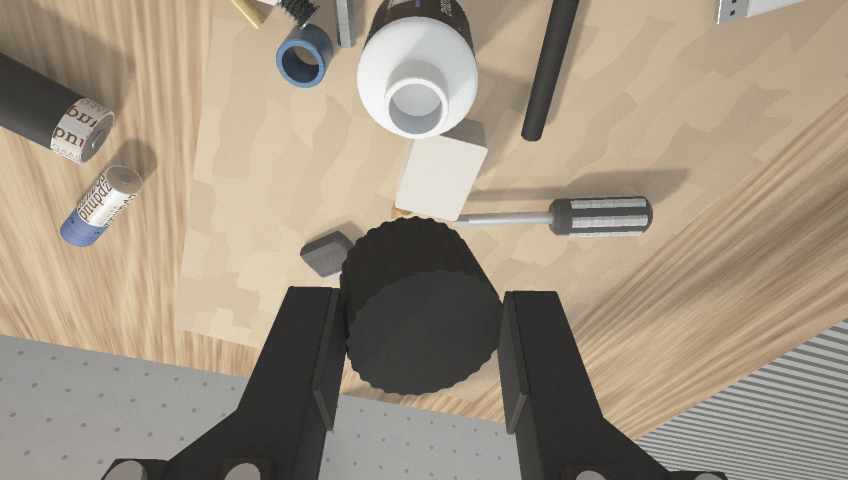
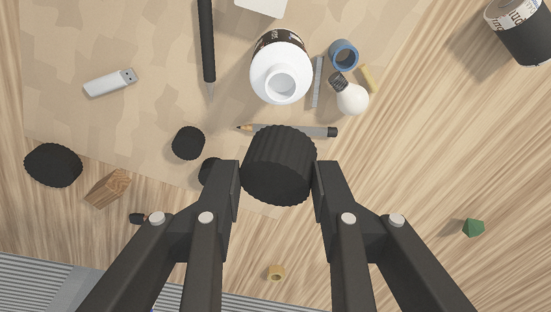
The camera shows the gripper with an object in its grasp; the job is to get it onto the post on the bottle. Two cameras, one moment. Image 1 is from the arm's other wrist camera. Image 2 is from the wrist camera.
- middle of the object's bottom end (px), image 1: (407, 276)
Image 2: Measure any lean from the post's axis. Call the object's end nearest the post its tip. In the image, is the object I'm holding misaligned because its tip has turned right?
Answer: Yes
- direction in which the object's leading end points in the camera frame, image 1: [-0.22, -0.49, 0.84]
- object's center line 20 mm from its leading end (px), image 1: (427, 334)
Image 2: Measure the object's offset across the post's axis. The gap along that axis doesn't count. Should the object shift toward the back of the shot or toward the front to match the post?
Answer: Toward the back
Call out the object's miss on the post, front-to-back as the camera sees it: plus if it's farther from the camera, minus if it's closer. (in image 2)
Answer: -0.8 mm
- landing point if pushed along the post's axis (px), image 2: (280, 85)
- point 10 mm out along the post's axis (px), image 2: (282, 92)
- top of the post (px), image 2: (281, 86)
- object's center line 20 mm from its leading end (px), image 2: (273, 184)
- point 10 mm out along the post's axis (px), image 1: (414, 123)
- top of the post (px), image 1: (415, 110)
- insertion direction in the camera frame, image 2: [0.00, -0.58, 0.82]
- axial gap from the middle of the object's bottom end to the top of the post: 80.6 mm
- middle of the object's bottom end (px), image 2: (284, 149)
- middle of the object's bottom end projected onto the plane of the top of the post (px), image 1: (417, 112)
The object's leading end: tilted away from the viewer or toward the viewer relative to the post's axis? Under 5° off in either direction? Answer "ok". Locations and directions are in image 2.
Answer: toward
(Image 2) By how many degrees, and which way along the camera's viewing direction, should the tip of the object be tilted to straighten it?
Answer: 12° away from the camera
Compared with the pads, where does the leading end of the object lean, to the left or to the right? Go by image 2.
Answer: right
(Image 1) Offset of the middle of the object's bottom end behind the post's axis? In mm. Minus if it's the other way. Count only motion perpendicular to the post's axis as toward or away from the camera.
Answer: 0.7
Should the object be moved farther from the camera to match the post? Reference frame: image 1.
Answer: No
